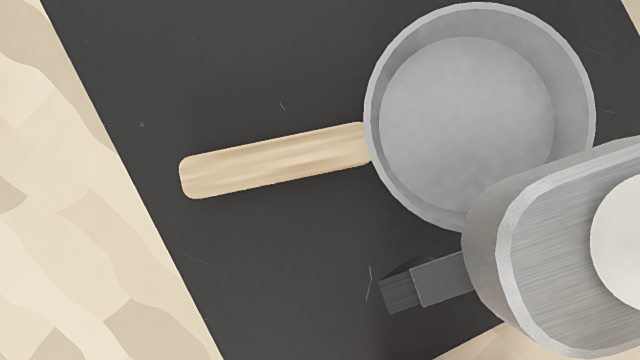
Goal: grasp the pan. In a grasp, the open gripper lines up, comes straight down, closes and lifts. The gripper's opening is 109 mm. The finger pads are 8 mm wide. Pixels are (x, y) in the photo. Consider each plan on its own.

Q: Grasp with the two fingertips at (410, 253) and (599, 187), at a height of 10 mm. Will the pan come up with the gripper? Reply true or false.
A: false

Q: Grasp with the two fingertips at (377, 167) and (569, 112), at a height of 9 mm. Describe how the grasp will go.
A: A finger hits the pan on the way in.
